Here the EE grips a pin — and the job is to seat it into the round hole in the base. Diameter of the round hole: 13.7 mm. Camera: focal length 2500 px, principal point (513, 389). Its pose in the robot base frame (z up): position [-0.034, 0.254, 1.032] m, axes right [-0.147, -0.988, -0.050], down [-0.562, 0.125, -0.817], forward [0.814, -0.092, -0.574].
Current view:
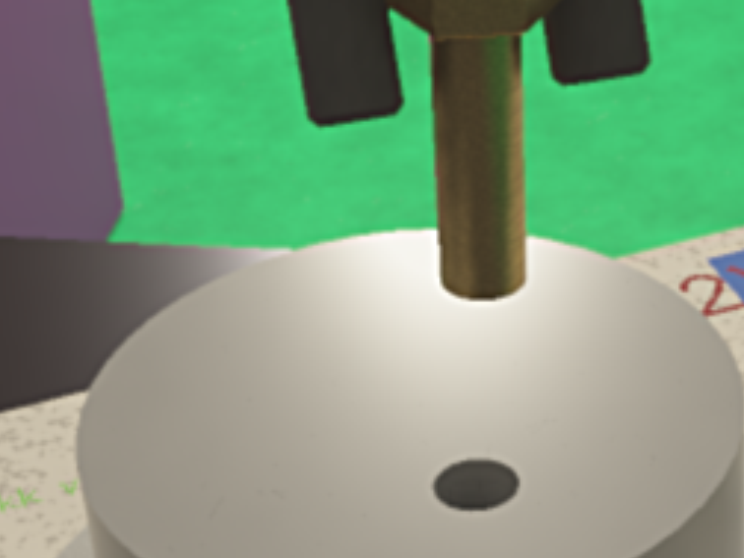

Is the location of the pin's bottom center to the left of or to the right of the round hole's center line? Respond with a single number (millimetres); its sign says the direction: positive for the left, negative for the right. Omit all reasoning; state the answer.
-3.3
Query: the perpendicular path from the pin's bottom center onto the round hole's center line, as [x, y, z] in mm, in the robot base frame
[-0.4, 3.4, 0.0]
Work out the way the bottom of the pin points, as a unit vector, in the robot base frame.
[0.00, 0.03, -1.00]
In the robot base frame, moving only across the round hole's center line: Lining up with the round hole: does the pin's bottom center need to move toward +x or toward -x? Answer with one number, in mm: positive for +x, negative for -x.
-0.4
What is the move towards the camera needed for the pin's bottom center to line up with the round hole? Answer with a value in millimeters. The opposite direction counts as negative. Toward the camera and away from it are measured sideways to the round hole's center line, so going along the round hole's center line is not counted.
0.7
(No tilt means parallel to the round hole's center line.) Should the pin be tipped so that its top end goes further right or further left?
left
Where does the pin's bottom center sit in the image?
(483, 277)
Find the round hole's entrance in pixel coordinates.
(476, 484)
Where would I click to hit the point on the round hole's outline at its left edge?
(432, 487)
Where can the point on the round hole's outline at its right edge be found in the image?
(519, 481)
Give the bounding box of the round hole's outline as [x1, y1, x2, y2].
[432, 458, 519, 511]
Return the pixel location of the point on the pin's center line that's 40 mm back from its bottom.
(475, 36)
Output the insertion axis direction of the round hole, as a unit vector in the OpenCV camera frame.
[0.05, 0.82, 0.57]
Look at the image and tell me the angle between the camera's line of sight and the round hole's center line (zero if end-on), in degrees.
53 deg
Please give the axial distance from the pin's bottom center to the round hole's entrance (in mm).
38.0 mm
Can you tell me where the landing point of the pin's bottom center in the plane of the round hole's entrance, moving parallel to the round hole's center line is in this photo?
(496, 480)
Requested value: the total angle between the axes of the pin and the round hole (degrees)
2 deg
